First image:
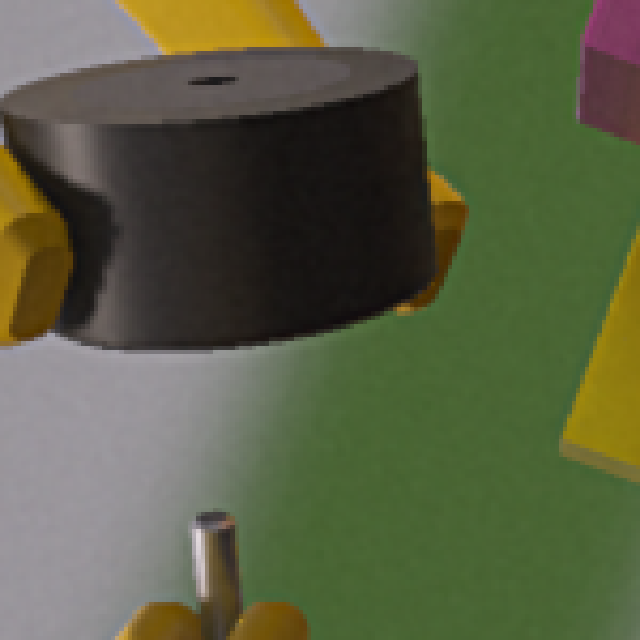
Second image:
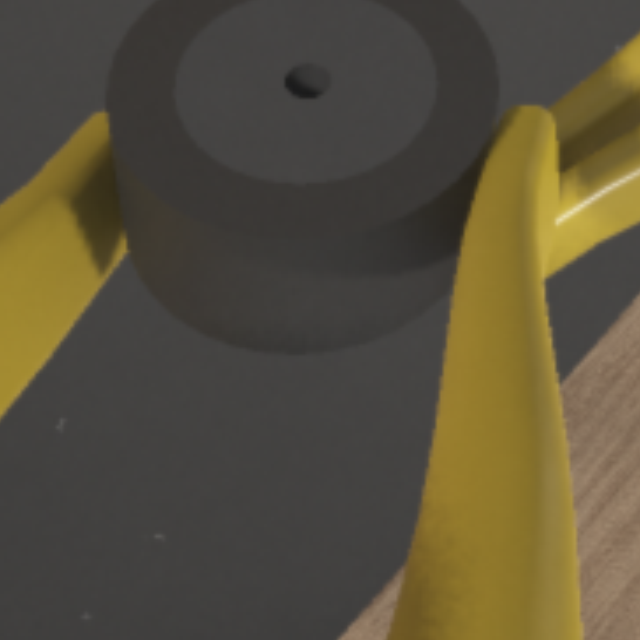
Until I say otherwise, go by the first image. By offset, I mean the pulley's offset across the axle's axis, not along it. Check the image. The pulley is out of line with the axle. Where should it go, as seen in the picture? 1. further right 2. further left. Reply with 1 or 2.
2
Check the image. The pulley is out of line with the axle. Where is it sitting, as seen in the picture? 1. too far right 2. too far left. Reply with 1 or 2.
1
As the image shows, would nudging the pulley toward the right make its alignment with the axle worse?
Yes
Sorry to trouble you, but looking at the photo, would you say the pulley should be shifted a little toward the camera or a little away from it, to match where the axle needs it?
toward
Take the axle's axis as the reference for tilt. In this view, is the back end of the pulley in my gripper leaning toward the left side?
Yes
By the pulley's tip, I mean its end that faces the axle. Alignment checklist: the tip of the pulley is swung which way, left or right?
right
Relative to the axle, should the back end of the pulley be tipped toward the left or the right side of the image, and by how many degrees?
Toward the right side, 3 degrees
